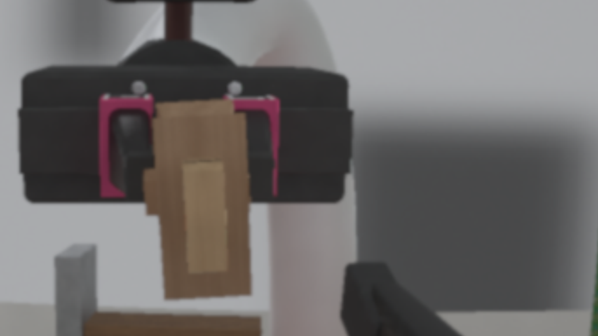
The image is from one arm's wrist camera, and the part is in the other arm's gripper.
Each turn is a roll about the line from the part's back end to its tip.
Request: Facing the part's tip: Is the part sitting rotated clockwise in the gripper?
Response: No
